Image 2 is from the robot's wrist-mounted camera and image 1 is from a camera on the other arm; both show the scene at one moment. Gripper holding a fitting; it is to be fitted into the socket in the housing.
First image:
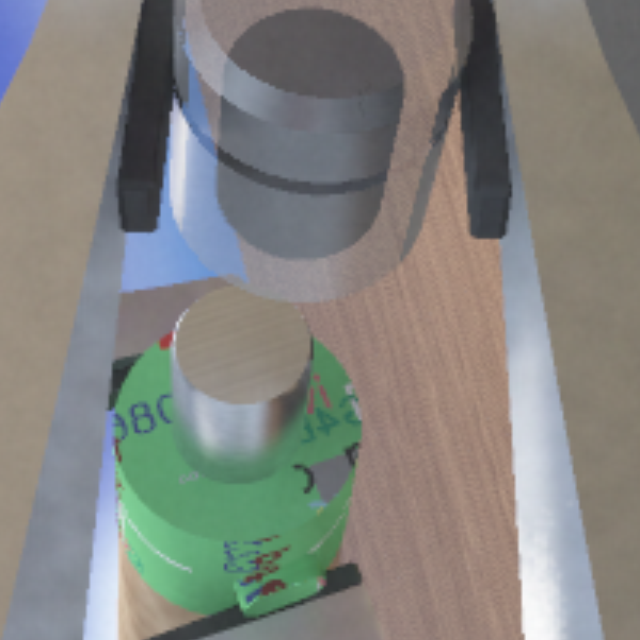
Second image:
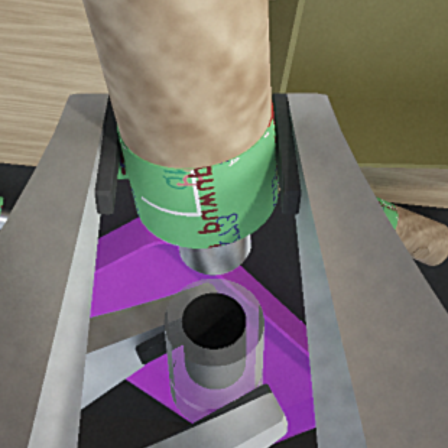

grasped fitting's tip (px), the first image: (243, 343)
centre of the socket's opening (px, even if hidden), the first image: (299, 185)
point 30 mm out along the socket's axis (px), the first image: (275, 353)
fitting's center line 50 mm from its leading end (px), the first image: (228, 575)
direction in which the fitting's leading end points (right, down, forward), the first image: [0.08, -0.71, -0.70]
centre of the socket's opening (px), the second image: (214, 320)
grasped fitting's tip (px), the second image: (215, 246)
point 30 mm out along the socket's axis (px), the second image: (211, 220)
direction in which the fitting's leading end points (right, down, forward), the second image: [0.12, 0.80, 0.59]
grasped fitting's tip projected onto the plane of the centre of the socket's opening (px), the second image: (217, 333)
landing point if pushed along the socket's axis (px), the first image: (259, 190)
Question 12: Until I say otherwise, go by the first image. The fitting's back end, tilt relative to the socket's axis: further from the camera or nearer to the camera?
nearer
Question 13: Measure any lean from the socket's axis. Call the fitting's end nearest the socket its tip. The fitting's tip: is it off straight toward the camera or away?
Away, by 5°.
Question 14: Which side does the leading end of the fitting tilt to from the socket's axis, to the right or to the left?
left
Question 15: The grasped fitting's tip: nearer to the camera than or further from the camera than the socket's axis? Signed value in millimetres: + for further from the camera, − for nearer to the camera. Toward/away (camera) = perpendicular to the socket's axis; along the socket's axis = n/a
-0.9
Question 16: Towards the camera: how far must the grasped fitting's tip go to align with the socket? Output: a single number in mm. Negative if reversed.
-0.9
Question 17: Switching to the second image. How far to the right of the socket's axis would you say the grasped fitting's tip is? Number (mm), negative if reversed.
+0.6
